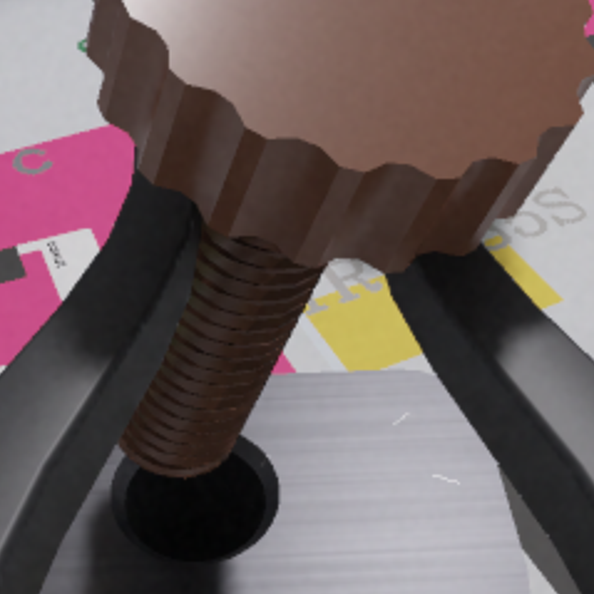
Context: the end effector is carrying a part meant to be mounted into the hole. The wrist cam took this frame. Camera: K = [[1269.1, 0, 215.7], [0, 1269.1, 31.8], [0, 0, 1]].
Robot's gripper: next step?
Tilt the part's rear end 13 degrees left and 14 degrees away from the camera, pivoting on its bottom. Shift the part 3.0 mm right and 4.0 mm towards the camera. Then slide it straight in.

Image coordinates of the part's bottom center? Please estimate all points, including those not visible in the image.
[172, 414]

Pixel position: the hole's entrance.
[195, 490]

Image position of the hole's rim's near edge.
[196, 552]

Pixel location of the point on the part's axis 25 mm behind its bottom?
[212, 321]

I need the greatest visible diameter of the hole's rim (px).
141

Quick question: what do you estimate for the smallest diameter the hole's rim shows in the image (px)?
117

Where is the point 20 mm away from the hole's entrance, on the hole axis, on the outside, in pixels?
[193, 393]

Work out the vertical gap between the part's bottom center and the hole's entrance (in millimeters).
11.5

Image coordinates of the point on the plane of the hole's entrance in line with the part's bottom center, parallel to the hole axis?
[174, 468]

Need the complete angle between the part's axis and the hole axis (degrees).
19
